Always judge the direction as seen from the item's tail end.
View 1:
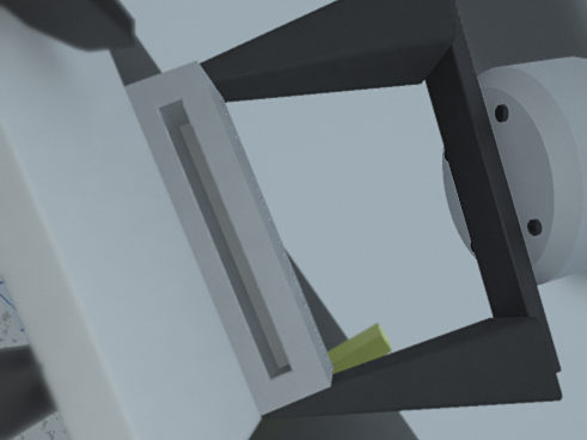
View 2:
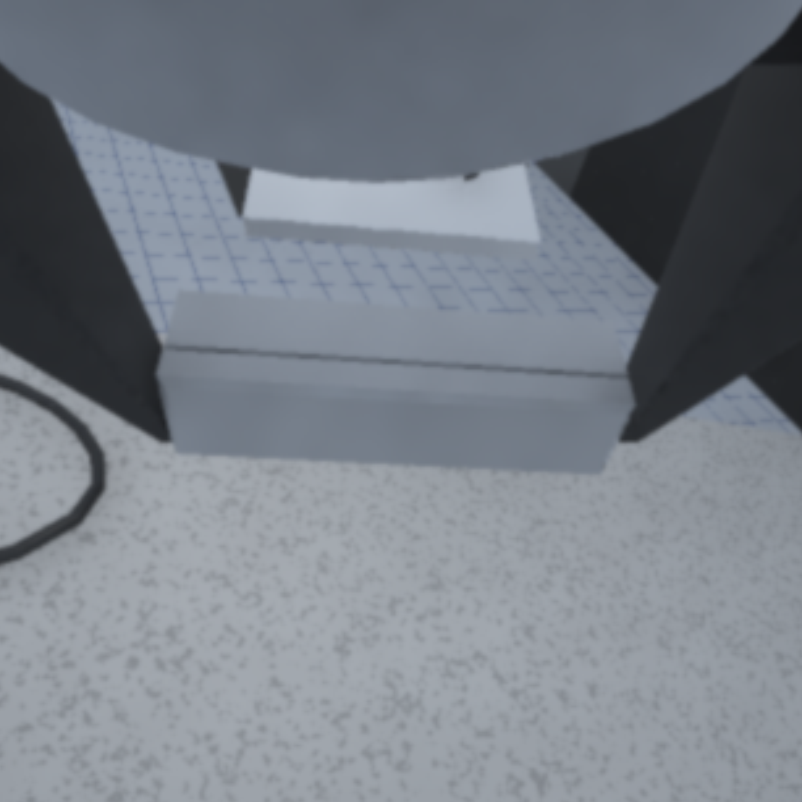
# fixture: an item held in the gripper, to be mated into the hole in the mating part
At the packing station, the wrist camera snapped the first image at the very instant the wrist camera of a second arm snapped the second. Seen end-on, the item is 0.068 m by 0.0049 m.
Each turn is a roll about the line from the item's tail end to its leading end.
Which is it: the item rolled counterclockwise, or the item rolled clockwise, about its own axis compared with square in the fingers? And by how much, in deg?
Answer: 22° counterclockwise
